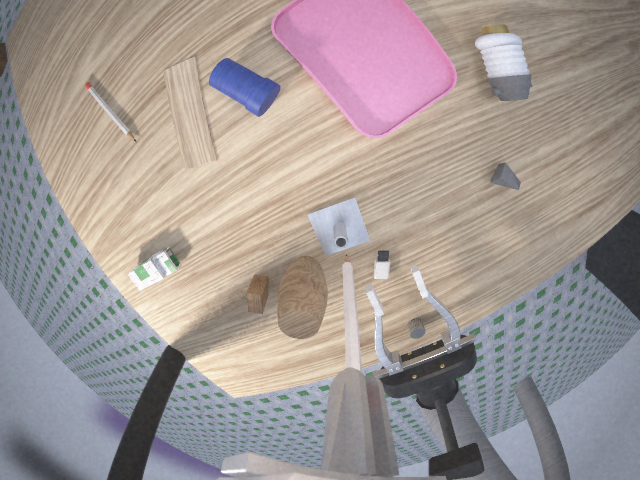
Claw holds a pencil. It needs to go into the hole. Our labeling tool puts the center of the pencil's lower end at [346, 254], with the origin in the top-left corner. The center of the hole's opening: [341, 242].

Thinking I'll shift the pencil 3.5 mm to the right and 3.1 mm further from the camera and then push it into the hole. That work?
No. That move goes the wrong way. Move the pencil 3.5 mm to the left and 3.1 mm further from the camera. Then push it straight in.

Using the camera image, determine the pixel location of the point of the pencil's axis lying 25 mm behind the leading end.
[347, 271]

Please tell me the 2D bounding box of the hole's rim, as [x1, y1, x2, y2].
[336, 237, 346, 246]

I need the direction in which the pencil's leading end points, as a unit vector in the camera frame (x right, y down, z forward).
[0.05, -0.45, 0.89]

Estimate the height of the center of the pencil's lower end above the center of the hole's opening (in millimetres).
29.4

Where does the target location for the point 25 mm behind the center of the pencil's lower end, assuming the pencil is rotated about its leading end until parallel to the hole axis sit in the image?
[348, 271]

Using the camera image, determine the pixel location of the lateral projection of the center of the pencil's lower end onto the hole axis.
[342, 258]

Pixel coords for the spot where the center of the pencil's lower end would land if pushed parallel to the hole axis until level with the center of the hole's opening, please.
[344, 239]

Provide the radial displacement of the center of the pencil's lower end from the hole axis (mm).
4.7

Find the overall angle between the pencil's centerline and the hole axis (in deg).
1
